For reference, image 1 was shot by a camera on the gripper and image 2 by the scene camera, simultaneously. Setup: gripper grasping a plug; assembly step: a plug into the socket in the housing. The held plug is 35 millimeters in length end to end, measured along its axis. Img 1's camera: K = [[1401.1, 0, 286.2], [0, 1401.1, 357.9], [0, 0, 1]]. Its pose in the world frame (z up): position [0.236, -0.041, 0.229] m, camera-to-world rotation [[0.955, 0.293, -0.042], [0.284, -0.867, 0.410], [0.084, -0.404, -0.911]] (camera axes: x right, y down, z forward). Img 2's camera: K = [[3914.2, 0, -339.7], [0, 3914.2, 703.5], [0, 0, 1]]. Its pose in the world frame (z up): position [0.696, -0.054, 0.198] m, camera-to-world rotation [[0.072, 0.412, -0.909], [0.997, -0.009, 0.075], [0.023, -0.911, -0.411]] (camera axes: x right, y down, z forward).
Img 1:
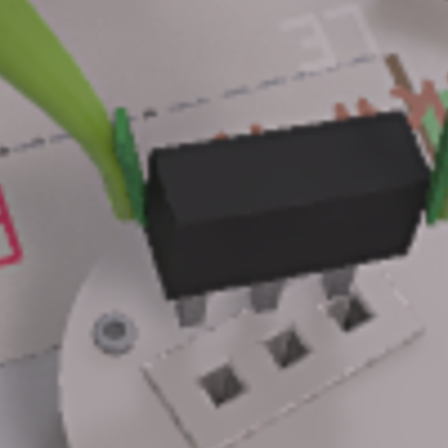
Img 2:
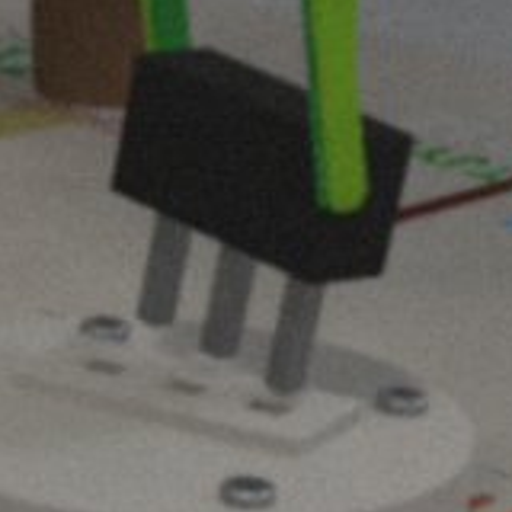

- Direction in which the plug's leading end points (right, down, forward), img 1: [-0.13, 0.50, 0.86]
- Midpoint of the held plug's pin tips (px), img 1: [262, 302]
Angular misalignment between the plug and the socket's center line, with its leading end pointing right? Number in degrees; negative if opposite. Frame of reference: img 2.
-6.8
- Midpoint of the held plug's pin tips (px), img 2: [217, 353]
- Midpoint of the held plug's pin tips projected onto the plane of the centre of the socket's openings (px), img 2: [216, 368]
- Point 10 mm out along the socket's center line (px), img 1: [291, 318]
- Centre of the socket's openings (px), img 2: [186, 383]
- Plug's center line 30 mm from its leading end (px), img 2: [265, 132]
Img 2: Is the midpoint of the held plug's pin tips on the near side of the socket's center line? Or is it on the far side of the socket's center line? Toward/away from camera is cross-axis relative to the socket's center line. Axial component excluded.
Far side
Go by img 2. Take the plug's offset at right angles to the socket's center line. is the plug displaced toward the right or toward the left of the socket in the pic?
toward the right
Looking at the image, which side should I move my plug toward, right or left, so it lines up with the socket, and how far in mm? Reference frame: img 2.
Left, 3.7 mm
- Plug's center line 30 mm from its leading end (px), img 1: [288, 187]
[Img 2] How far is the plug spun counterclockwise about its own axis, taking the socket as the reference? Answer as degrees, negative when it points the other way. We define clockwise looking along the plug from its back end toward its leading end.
-16.7
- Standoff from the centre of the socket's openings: 2.1 mm
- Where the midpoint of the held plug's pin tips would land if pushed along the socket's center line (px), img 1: [262, 308]
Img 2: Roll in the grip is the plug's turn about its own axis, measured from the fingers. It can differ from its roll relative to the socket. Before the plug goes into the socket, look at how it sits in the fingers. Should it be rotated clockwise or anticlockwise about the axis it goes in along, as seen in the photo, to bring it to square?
It should be rotated clockwise.
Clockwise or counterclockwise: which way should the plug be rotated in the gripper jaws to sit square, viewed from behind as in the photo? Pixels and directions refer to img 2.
Clockwise
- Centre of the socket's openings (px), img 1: [286, 346]
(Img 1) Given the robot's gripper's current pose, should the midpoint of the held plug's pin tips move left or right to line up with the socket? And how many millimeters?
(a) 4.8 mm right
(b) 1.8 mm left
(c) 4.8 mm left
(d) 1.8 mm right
a
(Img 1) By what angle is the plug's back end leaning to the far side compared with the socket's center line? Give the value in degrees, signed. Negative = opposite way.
6.5
